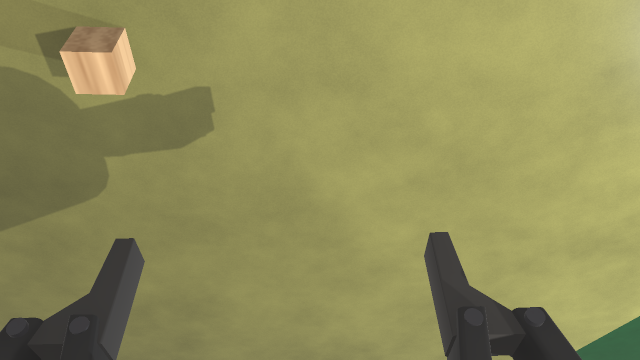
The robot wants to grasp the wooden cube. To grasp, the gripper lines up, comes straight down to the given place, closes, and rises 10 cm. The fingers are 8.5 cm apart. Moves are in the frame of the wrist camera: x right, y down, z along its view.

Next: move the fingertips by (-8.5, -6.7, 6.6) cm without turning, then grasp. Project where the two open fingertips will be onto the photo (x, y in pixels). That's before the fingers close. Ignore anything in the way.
(0, 72) and (197, 69)

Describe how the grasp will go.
It's held firmly, and lifts cleanly.

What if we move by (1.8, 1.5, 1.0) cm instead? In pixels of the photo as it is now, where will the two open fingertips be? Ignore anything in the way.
(209, 291) and (477, 286)

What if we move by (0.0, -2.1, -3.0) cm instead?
(90, 177) and (455, 170)

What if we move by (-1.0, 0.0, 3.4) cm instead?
(148, 237) and (380, 232)

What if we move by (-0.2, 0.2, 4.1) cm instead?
(176, 239) and (398, 235)
